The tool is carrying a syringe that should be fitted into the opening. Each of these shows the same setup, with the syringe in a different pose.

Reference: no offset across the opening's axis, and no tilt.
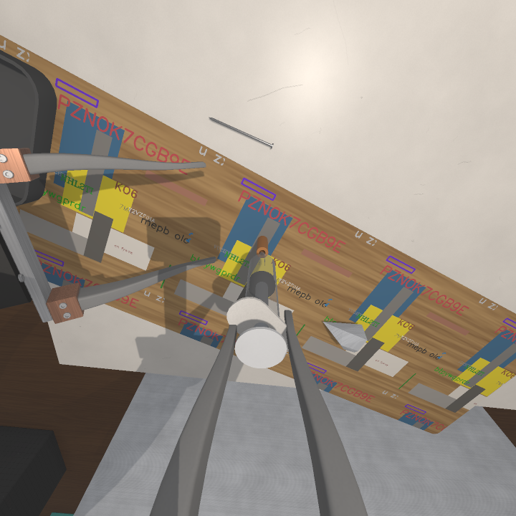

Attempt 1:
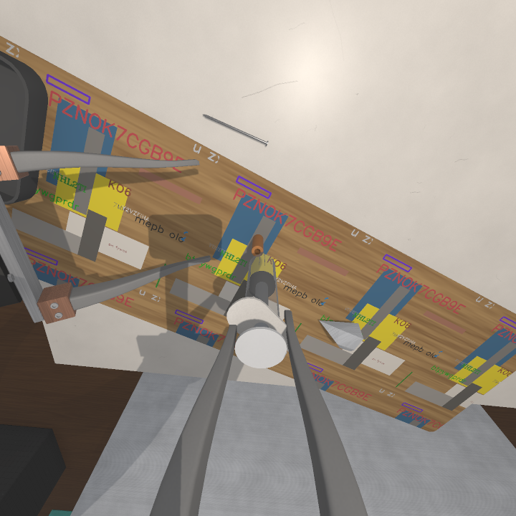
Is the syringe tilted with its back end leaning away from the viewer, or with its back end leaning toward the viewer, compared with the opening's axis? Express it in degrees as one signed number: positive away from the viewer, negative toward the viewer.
0

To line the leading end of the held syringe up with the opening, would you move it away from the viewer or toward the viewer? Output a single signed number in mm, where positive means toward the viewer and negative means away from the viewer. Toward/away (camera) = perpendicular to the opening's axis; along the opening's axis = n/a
+1.7

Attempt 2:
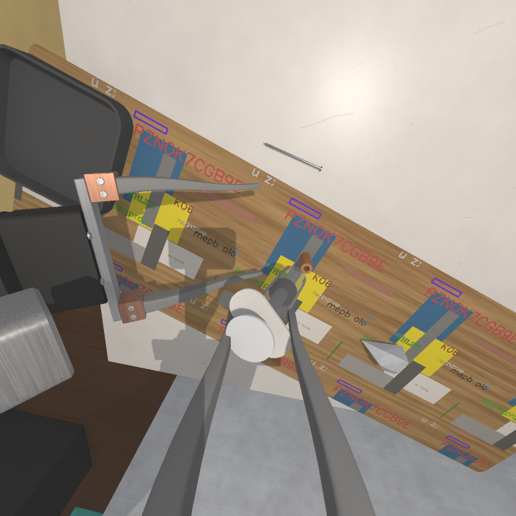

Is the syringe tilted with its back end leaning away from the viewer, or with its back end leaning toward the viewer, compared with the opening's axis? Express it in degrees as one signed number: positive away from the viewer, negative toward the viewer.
-8

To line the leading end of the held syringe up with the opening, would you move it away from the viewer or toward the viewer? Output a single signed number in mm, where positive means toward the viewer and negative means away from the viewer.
-5.9

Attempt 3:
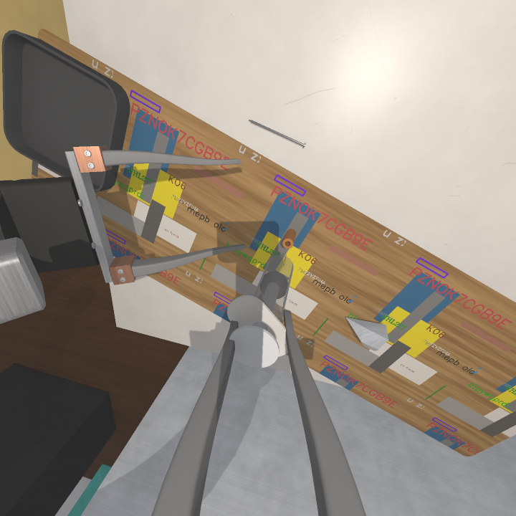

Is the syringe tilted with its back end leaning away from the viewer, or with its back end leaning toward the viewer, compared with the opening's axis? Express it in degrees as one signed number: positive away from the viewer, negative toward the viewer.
0

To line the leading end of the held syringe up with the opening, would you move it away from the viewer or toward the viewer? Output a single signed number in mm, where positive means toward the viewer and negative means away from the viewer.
0.0

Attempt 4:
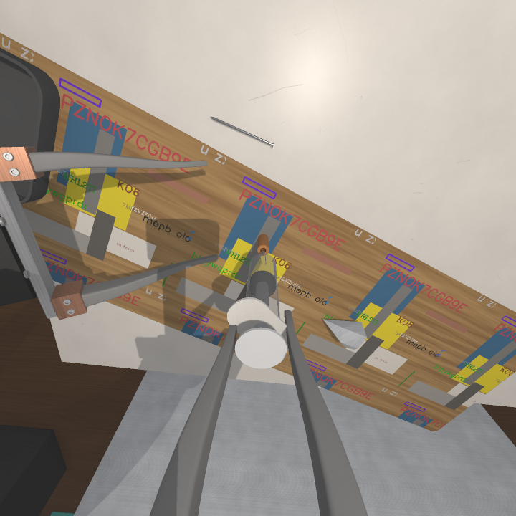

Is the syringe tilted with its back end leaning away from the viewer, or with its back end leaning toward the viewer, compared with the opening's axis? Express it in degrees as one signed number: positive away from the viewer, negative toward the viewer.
+1

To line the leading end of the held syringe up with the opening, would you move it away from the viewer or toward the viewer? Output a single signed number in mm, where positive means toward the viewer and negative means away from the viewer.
-0.1
